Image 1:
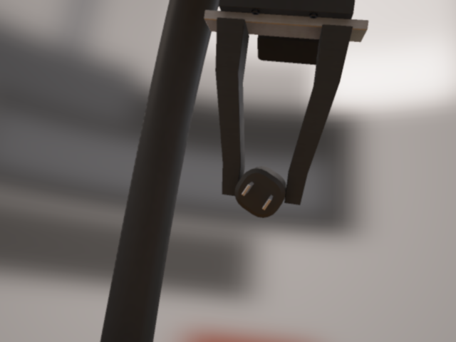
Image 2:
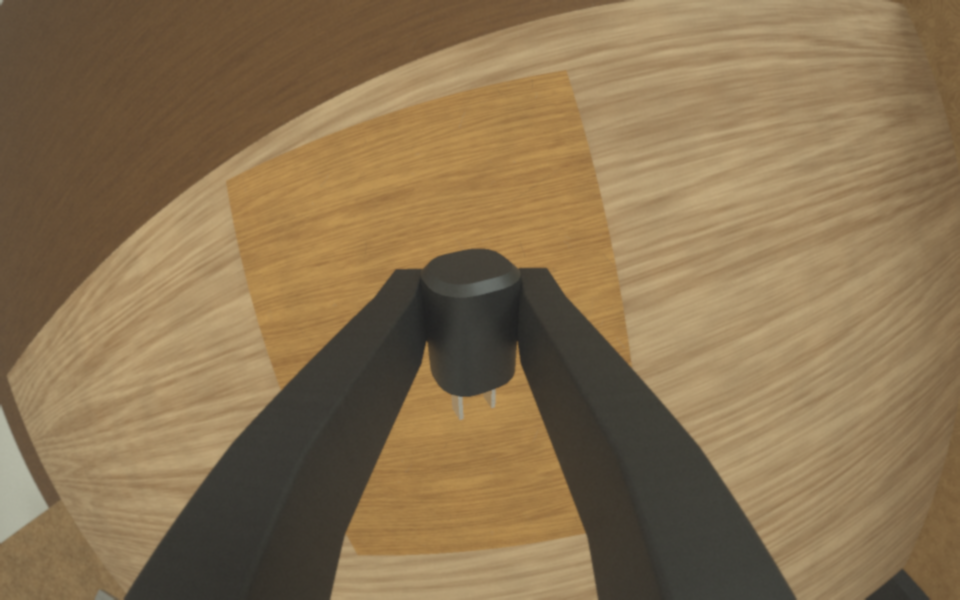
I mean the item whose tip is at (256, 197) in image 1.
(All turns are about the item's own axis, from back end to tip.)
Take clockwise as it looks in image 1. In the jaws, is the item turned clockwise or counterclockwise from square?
clockwise
